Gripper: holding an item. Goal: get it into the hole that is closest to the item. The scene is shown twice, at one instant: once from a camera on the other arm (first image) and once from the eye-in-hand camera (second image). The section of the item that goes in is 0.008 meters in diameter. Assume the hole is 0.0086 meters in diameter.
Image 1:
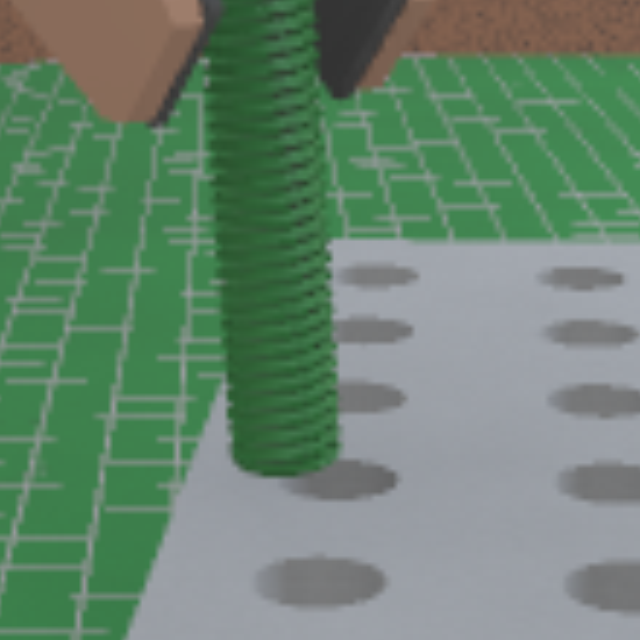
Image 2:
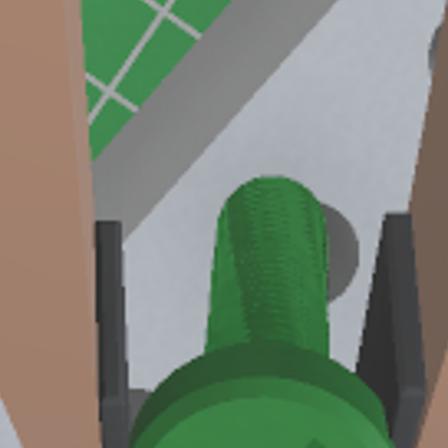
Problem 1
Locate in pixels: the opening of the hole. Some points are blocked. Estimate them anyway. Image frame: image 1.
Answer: (337, 479)
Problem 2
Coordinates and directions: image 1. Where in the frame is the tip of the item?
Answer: (286, 456)
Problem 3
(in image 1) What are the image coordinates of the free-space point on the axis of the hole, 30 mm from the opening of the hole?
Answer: (335, 52)
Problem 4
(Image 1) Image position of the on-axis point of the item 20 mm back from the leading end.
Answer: (268, 181)
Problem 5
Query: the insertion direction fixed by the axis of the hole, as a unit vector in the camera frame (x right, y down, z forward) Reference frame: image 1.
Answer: [0.02, 0.96, 0.27]
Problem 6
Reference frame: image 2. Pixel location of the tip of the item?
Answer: (271, 226)
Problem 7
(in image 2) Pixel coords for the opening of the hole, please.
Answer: (301, 256)
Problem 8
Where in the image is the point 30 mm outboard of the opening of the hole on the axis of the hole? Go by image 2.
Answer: (342, 423)
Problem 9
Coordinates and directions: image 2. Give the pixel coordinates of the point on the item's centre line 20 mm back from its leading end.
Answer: (267, 336)
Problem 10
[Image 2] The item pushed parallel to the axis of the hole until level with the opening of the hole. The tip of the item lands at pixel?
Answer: (270, 219)
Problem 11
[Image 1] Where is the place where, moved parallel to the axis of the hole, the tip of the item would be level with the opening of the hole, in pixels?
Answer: (286, 475)
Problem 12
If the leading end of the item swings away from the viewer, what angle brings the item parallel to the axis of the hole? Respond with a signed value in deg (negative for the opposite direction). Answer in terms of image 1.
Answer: -4
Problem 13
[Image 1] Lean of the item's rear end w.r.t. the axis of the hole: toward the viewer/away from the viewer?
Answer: Toward
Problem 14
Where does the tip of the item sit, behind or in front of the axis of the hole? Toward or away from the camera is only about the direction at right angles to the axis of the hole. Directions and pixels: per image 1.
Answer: Behind
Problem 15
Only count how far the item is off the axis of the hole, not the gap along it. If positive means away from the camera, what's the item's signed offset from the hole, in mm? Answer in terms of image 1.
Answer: +0.8 mm
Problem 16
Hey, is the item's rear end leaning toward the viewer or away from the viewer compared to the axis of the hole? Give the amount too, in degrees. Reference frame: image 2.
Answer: 0°
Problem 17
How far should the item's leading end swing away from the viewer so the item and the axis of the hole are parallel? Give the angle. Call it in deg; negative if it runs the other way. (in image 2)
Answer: 0
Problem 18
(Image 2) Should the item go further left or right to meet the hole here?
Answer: right
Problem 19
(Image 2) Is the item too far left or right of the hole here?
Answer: left
